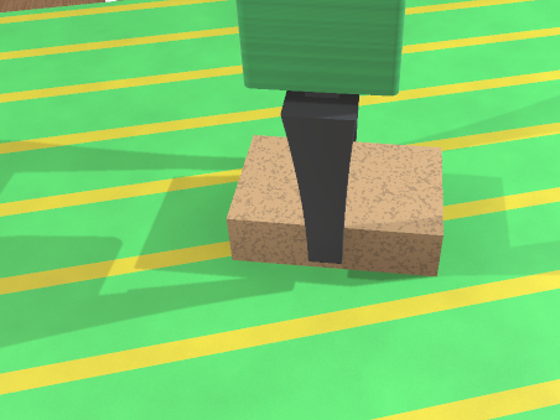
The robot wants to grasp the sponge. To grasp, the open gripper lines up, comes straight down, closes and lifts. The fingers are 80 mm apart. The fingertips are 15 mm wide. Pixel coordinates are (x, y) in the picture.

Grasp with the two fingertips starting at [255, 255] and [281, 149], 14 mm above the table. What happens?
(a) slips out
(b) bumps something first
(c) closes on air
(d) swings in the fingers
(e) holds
e
